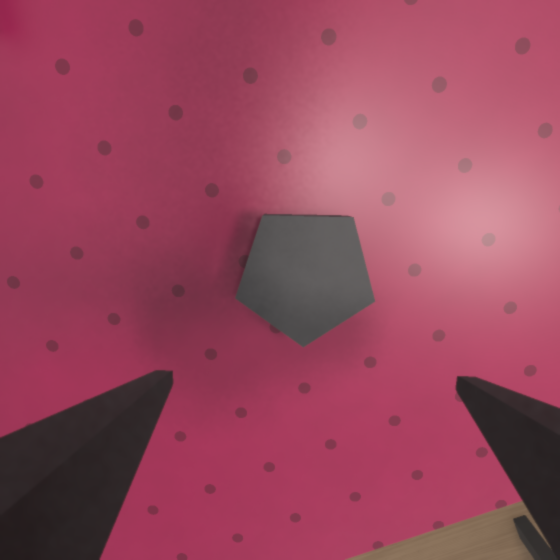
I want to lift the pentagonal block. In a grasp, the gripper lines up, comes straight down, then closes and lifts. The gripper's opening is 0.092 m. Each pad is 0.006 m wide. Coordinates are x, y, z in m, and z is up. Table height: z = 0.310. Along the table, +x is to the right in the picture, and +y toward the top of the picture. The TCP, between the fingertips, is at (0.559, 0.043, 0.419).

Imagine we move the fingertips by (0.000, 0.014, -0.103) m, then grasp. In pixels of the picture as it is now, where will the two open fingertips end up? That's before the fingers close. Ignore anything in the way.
(224, 272) and (380, 274)

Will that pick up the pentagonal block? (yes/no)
yes

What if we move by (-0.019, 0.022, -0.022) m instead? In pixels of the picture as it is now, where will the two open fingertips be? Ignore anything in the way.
(135, 294) and (384, 299)

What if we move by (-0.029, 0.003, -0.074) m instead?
(161, 302) and (336, 305)

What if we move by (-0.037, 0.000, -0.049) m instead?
(126, 324) and (326, 328)

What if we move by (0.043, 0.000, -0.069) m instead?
(297, 312) and (478, 315)

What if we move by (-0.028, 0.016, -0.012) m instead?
(100, 317) and (364, 322)

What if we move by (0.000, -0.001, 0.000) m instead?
(173, 380) and (455, 386)

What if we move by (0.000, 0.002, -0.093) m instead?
(221, 296) and (382, 299)
